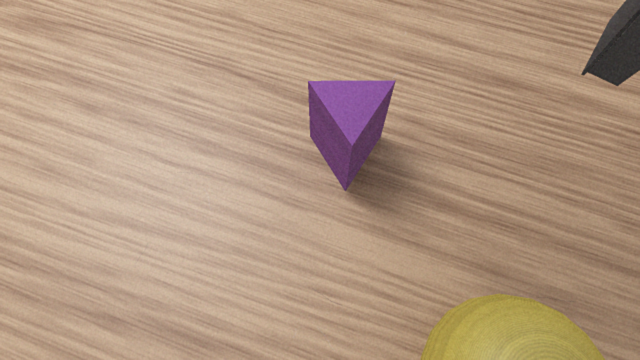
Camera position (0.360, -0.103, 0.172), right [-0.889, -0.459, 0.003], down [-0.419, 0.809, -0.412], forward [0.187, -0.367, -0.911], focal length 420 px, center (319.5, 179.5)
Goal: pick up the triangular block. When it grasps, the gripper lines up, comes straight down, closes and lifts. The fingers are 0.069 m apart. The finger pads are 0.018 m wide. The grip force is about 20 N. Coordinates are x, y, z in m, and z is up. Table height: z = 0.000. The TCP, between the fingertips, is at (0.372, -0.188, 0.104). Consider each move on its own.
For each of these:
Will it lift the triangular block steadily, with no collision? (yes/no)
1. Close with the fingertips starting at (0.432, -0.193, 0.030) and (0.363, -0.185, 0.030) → yes
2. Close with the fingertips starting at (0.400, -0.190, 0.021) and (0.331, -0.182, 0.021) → no
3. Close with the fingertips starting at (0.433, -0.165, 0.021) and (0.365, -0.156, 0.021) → no
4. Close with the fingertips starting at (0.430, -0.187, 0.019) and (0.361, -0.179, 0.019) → yes
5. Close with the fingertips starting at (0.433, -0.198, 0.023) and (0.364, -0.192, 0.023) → yes
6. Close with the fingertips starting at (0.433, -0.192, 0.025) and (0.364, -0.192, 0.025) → yes
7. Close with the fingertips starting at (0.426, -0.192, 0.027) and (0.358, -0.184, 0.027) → yes
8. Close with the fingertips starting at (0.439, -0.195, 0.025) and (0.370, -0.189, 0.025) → yes
